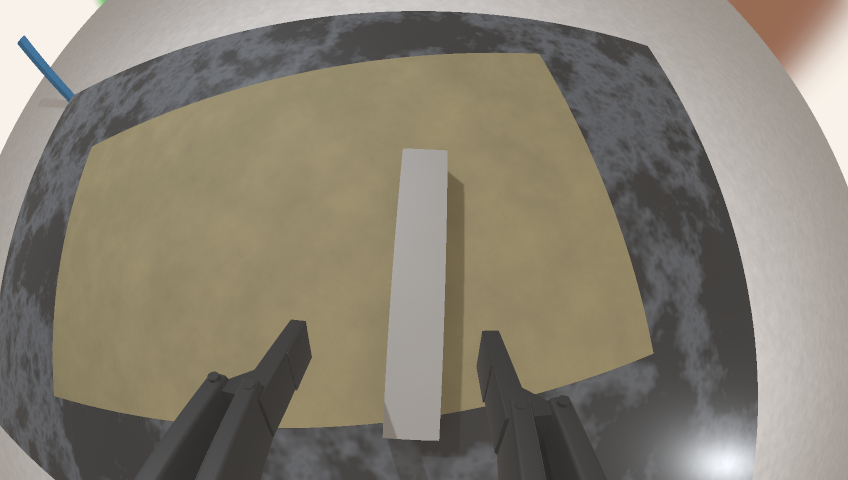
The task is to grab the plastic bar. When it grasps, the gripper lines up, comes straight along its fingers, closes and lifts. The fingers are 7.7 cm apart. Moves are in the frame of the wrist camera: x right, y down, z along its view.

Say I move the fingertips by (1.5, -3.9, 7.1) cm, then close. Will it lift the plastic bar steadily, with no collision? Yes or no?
Yes
